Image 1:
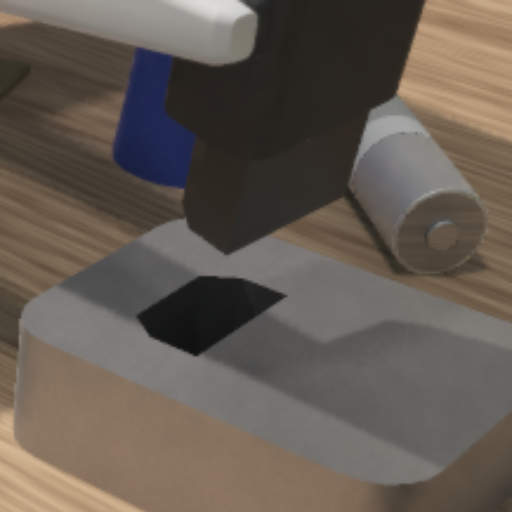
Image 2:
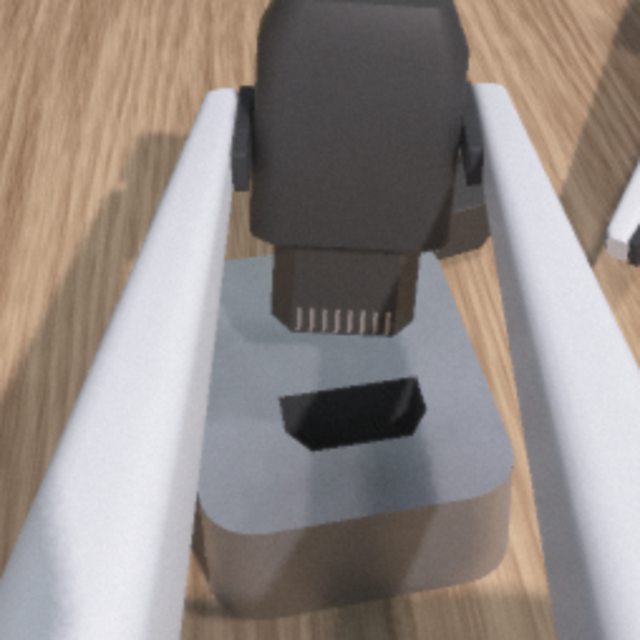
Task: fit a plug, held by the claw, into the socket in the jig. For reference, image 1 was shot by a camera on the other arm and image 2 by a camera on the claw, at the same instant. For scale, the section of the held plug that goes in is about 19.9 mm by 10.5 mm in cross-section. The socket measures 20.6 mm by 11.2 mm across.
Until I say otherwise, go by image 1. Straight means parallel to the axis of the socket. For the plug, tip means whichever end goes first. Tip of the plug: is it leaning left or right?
Left.
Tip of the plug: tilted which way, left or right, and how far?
4° to the left
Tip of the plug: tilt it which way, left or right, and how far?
4° to the right
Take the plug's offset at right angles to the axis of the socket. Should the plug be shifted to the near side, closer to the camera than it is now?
No
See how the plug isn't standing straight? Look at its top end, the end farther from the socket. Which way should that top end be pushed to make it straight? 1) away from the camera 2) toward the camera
1
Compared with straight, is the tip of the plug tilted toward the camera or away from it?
The tip is tilted 10° away from the camera.
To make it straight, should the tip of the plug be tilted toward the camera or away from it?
The tip should be tilted 10° toward the camera.
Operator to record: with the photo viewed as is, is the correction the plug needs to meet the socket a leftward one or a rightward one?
Leftward
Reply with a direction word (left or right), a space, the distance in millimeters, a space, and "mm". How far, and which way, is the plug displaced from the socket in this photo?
right 3.8 mm
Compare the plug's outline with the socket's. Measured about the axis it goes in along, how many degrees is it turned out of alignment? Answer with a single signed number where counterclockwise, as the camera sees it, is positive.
-10 degrees
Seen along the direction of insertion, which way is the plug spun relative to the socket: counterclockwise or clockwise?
It's spun clockwise.
